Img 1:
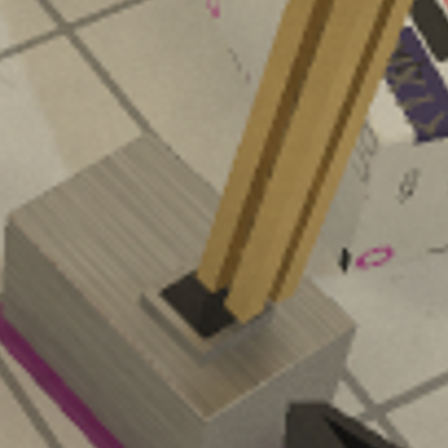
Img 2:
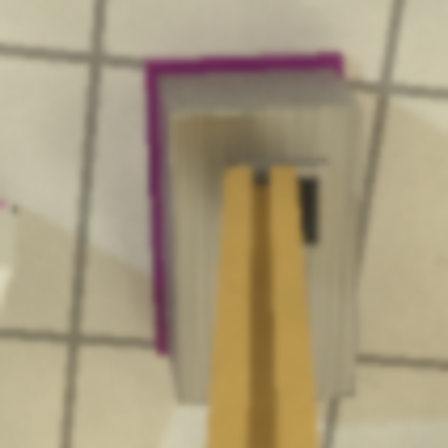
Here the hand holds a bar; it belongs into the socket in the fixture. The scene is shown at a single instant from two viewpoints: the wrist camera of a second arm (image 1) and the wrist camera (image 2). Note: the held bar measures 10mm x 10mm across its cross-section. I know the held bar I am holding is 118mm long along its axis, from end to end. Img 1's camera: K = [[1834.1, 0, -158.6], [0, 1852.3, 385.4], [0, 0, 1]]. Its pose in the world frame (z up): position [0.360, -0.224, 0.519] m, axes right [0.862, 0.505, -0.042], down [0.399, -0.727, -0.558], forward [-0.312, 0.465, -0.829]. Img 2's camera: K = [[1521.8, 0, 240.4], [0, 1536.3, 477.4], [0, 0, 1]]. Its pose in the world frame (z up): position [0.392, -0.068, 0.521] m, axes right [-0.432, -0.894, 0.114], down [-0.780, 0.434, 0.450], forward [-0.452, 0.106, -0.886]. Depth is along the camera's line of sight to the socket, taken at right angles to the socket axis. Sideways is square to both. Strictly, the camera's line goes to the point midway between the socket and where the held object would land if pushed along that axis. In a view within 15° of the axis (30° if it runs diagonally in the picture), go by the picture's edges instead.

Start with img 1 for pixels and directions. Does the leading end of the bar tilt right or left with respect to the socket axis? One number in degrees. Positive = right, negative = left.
-5
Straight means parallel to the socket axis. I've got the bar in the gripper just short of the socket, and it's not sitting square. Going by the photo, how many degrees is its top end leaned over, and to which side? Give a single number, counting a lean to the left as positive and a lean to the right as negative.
-5°
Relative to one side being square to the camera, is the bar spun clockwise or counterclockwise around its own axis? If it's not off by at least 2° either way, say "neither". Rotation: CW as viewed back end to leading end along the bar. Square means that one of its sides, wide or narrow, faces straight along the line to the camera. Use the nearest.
clockwise
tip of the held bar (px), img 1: [244, 285]
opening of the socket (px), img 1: [207, 299]
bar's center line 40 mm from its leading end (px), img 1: [322, 74]
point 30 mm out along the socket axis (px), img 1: [236, 160]
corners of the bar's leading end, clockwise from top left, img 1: [195, 276], [246, 248], [294, 294], [242, 323]
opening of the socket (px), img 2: [284, 212]
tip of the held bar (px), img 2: [260, 201]
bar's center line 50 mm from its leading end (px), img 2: [261, 324]
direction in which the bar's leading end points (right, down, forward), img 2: [0.01, -0.44, 0.90]
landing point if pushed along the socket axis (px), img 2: [258, 195]
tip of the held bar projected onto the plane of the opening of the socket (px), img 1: [241, 299]
